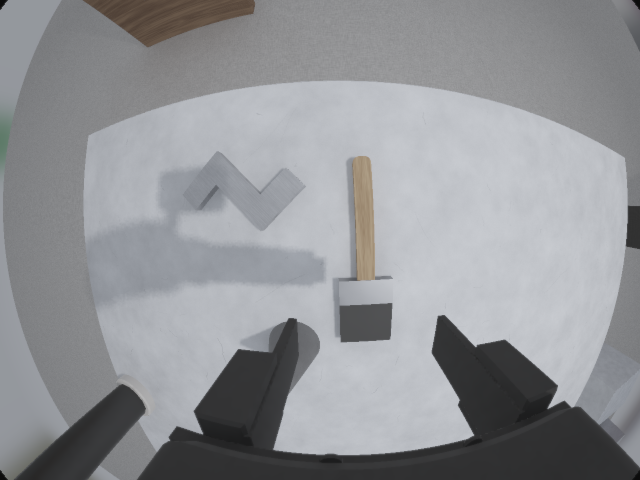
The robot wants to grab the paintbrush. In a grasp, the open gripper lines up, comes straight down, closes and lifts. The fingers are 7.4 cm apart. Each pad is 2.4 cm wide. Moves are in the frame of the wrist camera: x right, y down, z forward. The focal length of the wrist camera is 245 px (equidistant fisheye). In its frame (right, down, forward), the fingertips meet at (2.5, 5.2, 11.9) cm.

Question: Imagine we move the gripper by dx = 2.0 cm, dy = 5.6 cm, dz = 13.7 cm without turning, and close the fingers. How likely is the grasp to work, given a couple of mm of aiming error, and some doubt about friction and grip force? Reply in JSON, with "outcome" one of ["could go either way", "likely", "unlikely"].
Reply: {"outcome": "likely"}

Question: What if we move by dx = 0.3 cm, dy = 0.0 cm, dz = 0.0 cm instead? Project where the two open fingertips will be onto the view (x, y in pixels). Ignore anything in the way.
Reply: (302, 338) and (438, 334)

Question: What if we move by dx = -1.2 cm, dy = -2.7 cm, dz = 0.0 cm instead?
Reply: (273, 288) and (417, 288)

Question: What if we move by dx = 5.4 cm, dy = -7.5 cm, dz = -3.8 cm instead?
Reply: (432, 179) and (556, 192)

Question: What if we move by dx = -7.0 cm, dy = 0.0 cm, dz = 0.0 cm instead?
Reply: (181, 328) and (305, 342)

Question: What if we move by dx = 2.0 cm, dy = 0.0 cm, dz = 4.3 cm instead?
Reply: (332, 314) and (433, 311)

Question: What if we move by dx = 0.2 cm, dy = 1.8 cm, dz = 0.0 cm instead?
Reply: (303, 366) and (434, 362)

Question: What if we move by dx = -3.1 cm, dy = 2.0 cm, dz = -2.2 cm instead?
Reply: (233, 388) and (388, 396)

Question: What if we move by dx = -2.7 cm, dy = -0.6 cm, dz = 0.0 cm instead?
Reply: (248, 326) and (388, 329)
